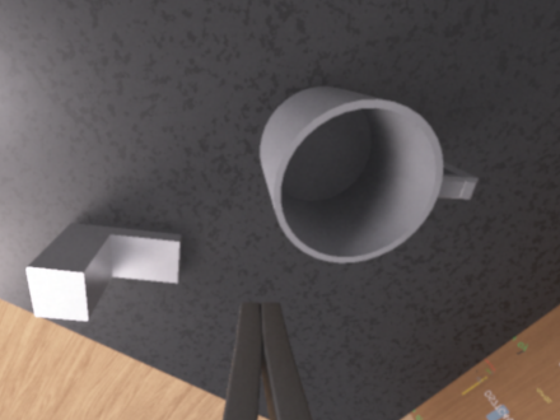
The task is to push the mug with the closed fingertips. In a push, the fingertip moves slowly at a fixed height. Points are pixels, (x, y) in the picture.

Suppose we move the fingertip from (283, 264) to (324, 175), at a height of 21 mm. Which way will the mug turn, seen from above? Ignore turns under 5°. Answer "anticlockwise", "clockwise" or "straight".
straight
